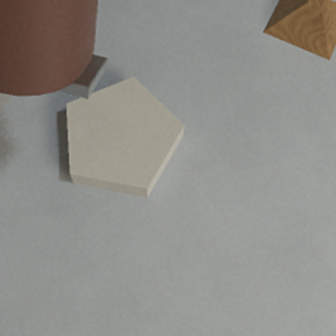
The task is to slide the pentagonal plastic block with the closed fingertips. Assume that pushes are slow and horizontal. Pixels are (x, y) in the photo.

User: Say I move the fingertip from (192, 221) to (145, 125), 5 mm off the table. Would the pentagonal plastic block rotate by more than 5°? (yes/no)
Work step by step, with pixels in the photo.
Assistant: In the photo, it goes mostly up.
The center of mass is at (121, 137).
The push's line passes right of the center of mass.
Pushing up, right of the center of mass, turns it counterclockwise.
Answer: yes
